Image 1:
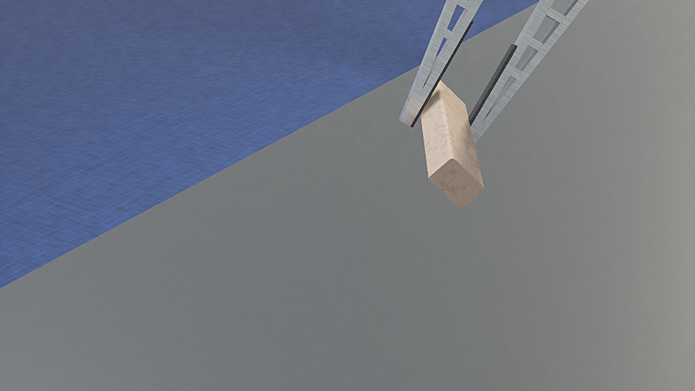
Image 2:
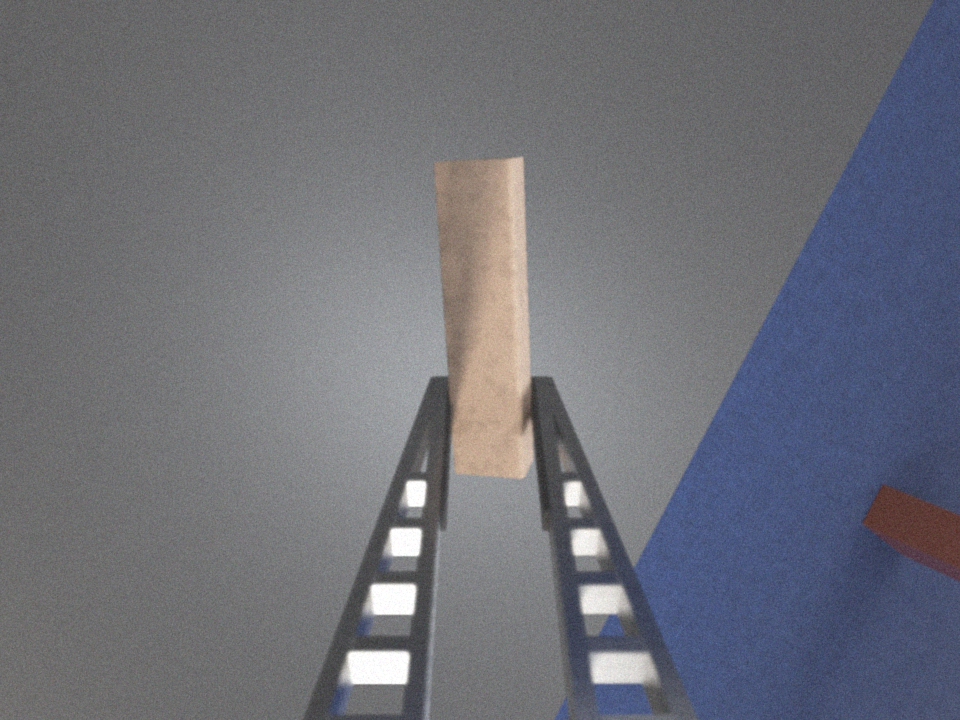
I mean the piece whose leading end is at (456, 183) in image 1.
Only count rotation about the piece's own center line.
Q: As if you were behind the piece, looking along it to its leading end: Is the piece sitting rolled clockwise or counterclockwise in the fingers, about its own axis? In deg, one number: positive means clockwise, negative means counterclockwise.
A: -16
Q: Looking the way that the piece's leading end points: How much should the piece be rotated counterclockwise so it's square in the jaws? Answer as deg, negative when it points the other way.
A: -16
